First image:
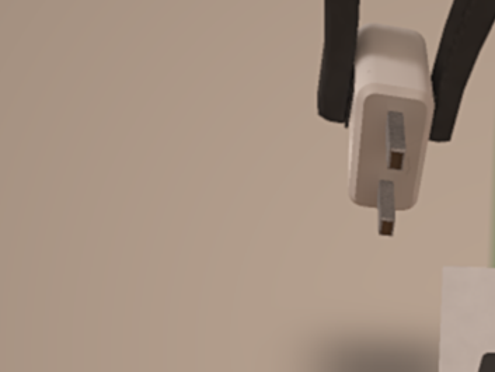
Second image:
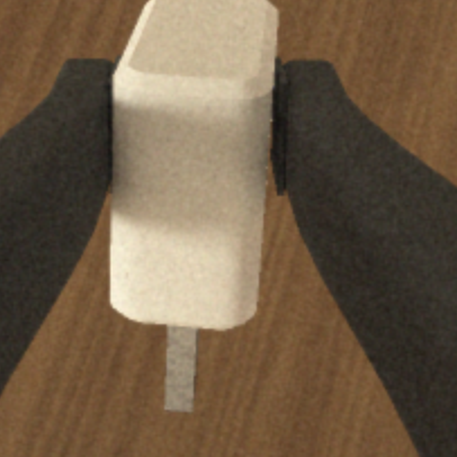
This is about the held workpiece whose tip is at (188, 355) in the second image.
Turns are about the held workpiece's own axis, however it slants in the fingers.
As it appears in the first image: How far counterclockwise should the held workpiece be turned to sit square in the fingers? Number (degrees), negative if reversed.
-5

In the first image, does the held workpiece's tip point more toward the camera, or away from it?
Toward

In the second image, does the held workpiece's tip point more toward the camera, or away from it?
Away
